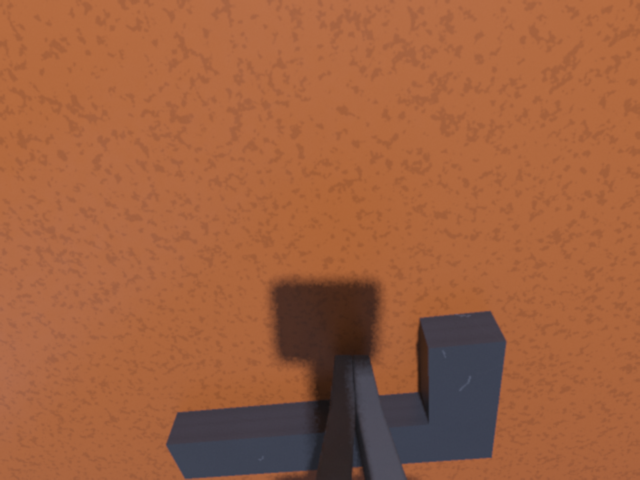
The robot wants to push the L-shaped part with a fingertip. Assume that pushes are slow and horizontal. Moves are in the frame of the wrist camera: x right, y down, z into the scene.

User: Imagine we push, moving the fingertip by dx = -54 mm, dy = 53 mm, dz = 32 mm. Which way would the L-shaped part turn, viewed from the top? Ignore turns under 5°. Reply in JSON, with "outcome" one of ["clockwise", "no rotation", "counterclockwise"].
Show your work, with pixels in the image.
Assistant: The push goes from [351, 366] to [218, 466].
In the image, it goes mostly left.
The center of mass is at [357, 420]. Projected to the push's height, it's at [356, 414].
The push's line passes above the center of mass.
Pushing left, above the center of mass, turns it counterclockwise.
Answer: {"outcome": "counterclockwise"}

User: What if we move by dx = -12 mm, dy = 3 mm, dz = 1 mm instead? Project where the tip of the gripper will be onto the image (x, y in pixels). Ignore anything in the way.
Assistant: [315, 373]

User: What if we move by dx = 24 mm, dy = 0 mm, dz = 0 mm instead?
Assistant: [422, 366]

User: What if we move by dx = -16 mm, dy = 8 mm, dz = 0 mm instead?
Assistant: [304, 389]
